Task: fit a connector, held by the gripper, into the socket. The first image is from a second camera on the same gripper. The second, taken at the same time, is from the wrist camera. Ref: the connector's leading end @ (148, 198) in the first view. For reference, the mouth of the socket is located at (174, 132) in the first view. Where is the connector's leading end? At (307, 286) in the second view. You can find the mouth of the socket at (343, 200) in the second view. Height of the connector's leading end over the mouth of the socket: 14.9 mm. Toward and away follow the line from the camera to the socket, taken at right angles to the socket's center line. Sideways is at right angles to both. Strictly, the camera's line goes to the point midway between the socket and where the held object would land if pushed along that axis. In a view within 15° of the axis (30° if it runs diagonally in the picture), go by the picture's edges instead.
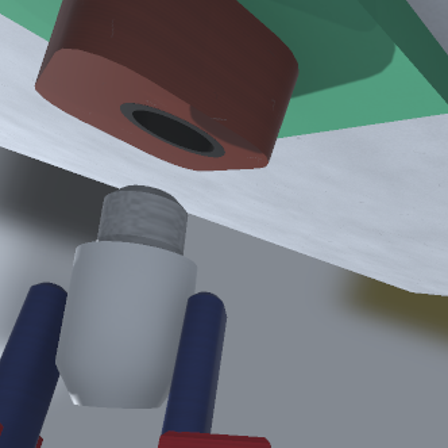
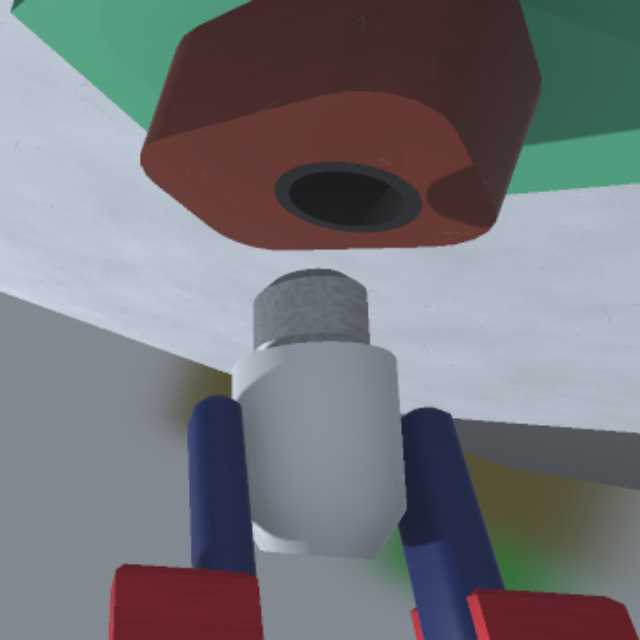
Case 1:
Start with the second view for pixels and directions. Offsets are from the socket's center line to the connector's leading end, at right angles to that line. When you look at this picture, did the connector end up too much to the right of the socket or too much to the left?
left

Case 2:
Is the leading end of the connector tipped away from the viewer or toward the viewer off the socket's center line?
Away

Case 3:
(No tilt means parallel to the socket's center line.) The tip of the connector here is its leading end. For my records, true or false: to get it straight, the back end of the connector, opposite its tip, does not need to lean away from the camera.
False
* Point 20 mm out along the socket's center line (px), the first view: (144, 222)
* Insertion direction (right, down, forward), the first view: [0.32, -0.95, -0.01]
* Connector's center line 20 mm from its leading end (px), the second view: (311, 404)
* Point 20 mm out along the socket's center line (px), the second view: (303, 317)
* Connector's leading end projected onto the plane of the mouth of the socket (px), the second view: (337, 199)
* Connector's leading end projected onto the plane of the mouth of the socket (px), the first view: (170, 132)
